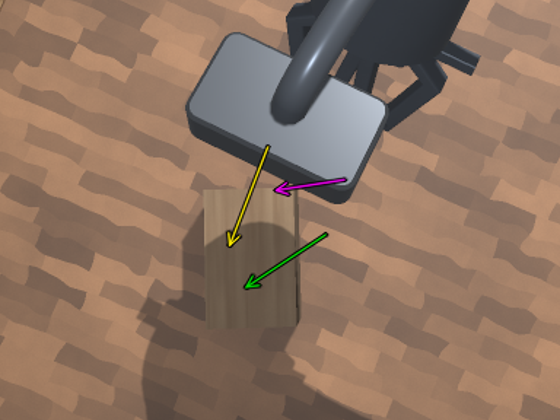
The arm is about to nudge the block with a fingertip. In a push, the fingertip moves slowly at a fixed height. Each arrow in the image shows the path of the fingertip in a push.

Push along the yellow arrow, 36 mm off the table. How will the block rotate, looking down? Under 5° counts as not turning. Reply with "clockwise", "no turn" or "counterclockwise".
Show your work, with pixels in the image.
The push goes from (268, 146) to (229, 245).
In the image, it goes mostly down.
The center of mass is at (253, 255).
The push's line passes left of the center of mass.
Pushing down, left of the center of mass, turns it counterclockwise.
Answer: counterclockwise
